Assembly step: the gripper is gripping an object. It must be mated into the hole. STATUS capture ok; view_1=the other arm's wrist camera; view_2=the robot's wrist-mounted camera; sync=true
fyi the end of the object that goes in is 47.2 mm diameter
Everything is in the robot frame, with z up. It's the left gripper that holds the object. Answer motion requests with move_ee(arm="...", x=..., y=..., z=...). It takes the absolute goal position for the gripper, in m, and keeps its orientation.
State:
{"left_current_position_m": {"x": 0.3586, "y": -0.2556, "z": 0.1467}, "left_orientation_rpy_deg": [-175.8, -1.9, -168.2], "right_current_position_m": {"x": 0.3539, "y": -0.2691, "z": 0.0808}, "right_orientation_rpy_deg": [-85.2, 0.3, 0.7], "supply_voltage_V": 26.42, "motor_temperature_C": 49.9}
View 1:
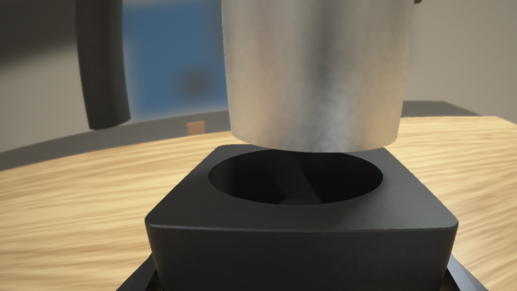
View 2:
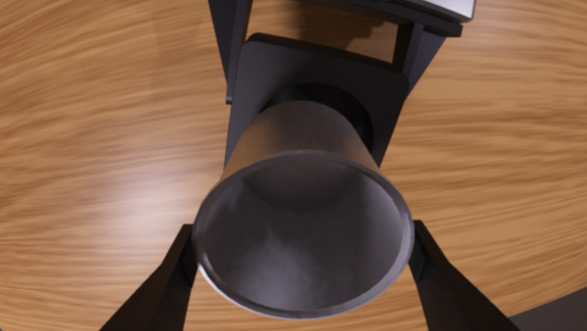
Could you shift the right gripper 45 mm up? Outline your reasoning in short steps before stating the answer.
Now at {"x": 0.3539, "y": -0.2691, "z": 0.0808}
Move by {"x": 0.0000, "y": 0.0000, "z": 0.0450}
x: 0.3539 + 0.0000 = 0.3539
y: -0.2691 + 0.0000 = -0.2691
z: 0.0808 + 0.0450 = 0.1258
So: move_ee(arm="right", x=0.3539, y=-0.2691, z=0.1258)
